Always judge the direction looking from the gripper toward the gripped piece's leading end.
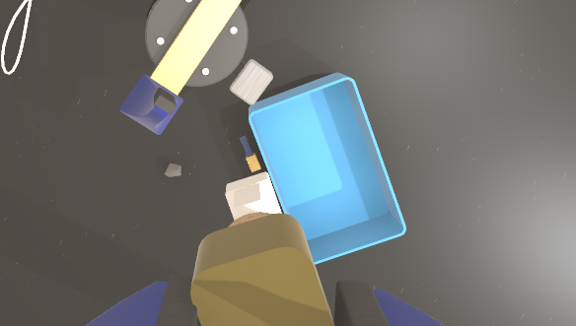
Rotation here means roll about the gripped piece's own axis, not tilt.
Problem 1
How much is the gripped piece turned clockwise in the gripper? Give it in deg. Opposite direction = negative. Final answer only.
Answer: -20
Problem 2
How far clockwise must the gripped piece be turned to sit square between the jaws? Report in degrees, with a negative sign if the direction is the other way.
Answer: 20
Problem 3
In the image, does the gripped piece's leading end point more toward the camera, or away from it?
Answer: away
